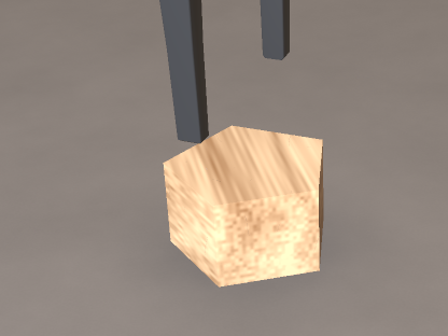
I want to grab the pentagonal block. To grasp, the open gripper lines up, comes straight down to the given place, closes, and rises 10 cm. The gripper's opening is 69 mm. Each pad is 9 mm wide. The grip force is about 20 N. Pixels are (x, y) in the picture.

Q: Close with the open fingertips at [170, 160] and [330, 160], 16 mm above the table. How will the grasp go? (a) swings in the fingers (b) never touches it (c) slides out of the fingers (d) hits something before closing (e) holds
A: b
